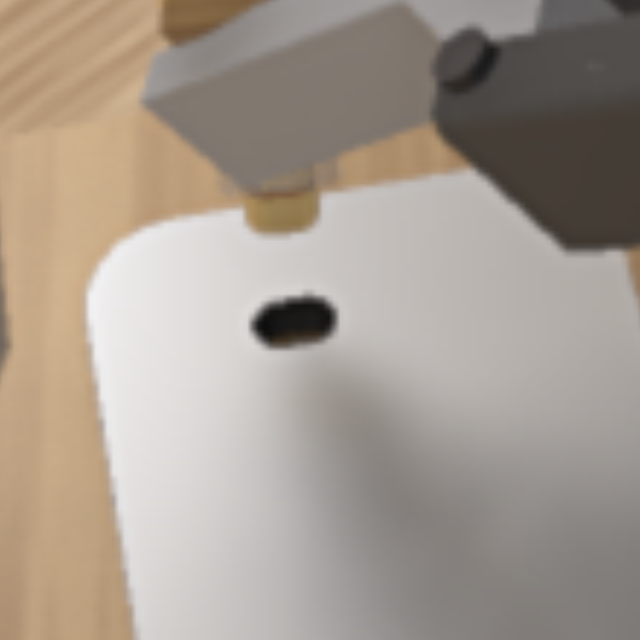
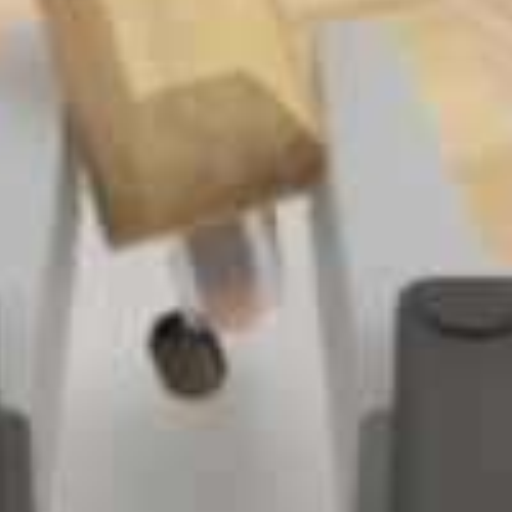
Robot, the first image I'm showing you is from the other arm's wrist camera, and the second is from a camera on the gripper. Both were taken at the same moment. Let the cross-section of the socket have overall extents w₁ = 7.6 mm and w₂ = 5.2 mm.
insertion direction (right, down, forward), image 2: [0.00, 0.41, 0.91]
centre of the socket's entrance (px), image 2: (187, 354)
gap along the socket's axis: 11.4 mm
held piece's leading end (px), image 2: (228, 294)
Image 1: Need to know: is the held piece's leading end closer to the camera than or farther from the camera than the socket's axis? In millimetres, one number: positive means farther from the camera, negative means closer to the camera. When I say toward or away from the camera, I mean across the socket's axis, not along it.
+3.2
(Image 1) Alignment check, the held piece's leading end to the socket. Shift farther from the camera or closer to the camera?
closer
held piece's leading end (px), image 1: (282, 214)
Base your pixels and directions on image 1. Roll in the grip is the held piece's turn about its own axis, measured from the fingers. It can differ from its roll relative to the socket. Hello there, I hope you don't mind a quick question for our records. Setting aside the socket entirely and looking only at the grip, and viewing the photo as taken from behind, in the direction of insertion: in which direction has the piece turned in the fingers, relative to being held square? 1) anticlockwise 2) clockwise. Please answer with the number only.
1
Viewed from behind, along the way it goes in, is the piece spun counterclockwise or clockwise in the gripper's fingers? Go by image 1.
counterclockwise
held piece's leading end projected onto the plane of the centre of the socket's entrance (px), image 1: (291, 293)
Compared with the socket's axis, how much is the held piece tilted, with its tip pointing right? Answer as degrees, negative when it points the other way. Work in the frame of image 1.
-0.4
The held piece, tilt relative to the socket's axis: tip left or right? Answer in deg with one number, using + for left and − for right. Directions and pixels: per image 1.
+0.4
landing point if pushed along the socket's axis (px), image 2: (226, 343)
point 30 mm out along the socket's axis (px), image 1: (270, 103)
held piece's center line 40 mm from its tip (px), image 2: (179, 67)
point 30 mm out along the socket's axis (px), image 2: (185, 209)
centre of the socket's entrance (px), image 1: (294, 321)
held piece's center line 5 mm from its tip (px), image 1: (279, 182)
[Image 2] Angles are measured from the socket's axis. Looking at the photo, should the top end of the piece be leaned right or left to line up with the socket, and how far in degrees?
Right, 4.8°
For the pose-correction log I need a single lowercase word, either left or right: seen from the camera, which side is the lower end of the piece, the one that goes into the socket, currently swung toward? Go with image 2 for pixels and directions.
right
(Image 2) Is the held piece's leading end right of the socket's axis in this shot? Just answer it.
yes
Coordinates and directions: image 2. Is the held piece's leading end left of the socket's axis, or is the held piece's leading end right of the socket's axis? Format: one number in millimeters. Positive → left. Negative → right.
-3.1
